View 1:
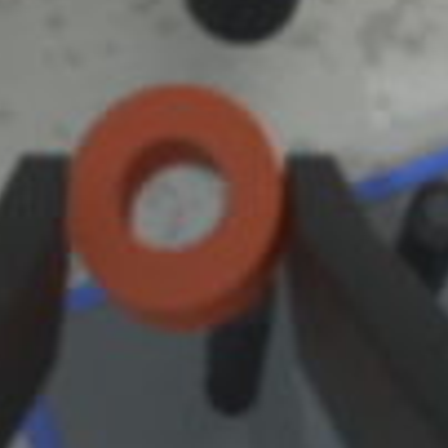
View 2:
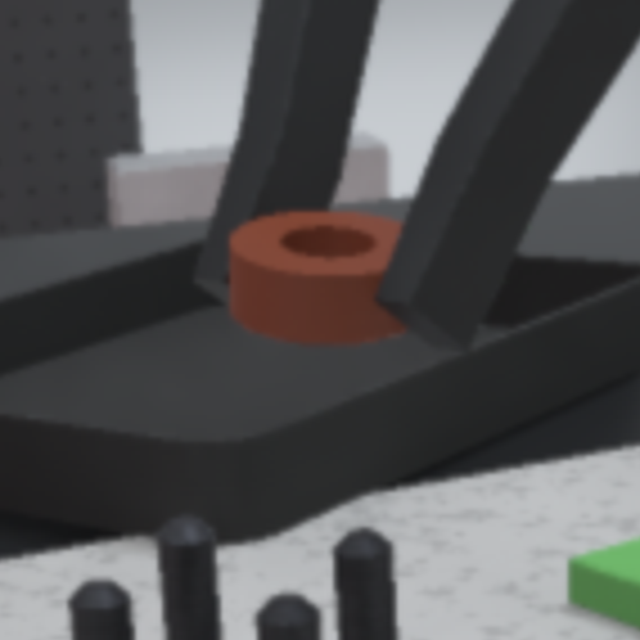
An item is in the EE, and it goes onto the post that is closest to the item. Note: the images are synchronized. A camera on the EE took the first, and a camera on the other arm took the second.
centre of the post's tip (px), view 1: [244, 284]
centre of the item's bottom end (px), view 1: [184, 219]
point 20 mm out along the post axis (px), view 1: [250, 230]
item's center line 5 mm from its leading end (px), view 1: [174, 199]
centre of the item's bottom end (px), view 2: [325, 310]
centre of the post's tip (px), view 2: [287, 598]
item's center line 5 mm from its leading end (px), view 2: [327, 261]
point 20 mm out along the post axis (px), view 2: [274, 408]
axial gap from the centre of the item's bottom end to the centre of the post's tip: 0.030 m
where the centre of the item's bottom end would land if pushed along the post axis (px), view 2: [343, 605]
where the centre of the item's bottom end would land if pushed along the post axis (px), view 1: [183, 302]
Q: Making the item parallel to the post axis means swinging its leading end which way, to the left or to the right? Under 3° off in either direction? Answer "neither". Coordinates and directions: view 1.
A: left
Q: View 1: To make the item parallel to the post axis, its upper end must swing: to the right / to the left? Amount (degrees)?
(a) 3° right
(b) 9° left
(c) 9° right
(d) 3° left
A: c
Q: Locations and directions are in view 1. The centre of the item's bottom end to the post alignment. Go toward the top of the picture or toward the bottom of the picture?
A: up
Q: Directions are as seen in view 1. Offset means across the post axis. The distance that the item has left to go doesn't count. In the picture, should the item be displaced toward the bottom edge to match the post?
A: No
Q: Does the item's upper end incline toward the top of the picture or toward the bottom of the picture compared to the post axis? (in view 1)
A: up
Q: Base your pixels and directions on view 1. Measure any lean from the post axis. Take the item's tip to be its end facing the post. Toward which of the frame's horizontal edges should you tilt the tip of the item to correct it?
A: Toward the top edge
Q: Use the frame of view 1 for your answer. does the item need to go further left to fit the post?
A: no
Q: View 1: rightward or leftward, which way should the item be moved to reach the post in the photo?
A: rightward
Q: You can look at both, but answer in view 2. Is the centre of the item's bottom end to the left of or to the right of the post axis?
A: right
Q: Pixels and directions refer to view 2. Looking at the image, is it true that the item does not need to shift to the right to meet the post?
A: Yes
